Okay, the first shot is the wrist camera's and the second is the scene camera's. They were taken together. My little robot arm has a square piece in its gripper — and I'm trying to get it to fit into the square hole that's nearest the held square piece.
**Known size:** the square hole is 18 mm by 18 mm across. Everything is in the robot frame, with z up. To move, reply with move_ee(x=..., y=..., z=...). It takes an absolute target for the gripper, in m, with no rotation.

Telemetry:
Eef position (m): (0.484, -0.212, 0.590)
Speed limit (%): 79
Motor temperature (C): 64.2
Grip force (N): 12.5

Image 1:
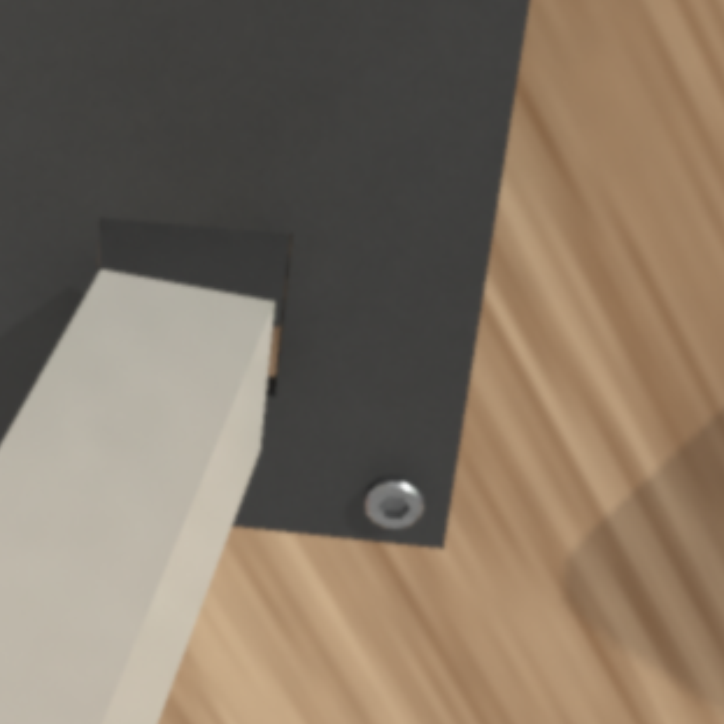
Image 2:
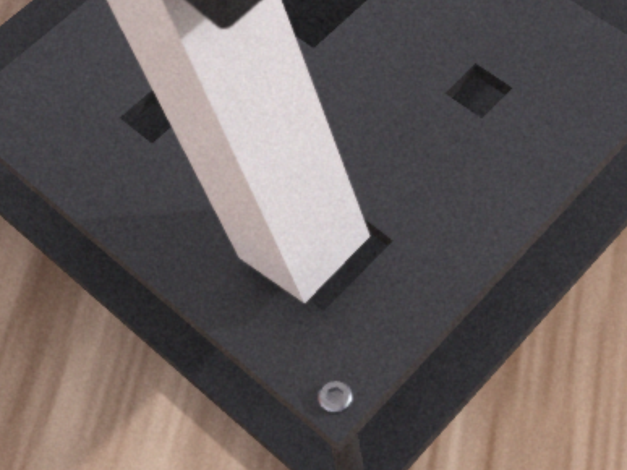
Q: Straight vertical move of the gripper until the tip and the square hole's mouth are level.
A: move_ee(x=0.484, y=-0.212, z=0.586)
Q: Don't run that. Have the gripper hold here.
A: move_ee(x=0.484, y=-0.212, z=0.590)
